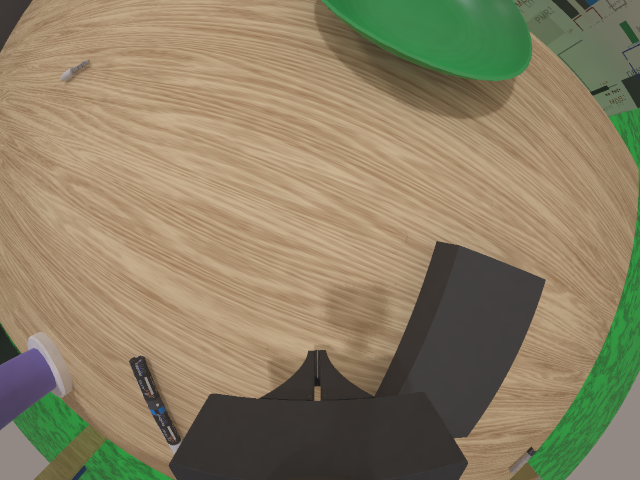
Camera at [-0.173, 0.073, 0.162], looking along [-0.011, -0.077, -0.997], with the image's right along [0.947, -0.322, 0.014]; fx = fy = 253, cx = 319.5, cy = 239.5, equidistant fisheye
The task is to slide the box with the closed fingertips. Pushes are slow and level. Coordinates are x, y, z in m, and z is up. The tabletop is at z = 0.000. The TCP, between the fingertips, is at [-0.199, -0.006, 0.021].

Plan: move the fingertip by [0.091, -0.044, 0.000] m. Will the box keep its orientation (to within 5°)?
Yes

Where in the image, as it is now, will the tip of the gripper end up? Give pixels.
[457, 357]

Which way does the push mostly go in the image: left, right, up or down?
right

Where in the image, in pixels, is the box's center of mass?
[460, 355]

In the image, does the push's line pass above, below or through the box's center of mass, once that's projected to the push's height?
Through it
